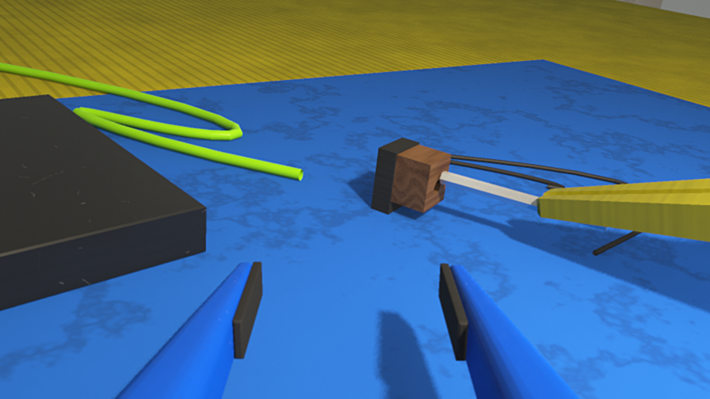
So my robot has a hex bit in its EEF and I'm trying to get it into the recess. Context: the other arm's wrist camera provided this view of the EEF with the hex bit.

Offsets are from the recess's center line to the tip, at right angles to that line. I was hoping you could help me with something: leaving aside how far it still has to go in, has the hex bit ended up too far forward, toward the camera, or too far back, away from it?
forward
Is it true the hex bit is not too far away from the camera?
Yes
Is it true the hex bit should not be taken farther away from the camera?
No
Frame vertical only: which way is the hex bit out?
Toward the top
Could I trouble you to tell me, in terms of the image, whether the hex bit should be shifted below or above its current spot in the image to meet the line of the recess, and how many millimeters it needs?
Below, 4 mm
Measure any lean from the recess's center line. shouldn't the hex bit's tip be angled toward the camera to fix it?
no
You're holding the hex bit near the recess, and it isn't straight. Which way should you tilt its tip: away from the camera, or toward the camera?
away
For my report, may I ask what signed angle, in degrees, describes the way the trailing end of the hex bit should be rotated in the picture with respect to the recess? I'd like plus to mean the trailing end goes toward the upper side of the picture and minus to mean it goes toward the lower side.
-2°
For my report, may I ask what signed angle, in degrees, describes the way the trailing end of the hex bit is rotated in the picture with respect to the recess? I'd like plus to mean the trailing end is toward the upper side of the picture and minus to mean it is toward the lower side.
+2°
